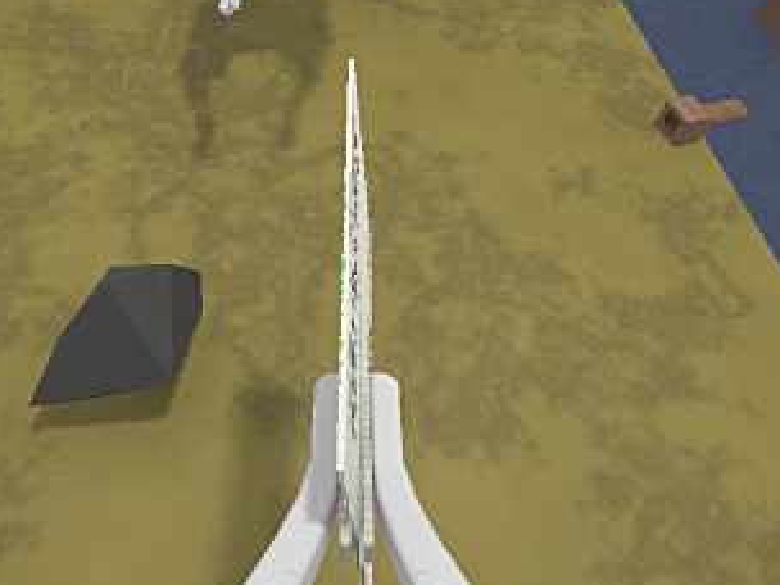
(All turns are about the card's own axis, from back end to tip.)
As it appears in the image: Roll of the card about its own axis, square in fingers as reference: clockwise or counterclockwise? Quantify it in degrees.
4° counterclockwise
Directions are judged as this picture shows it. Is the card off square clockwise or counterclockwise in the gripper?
counterclockwise
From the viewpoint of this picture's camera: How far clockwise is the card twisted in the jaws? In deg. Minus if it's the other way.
-4
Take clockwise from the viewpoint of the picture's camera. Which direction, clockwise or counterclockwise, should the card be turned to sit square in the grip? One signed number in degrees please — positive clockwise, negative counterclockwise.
4
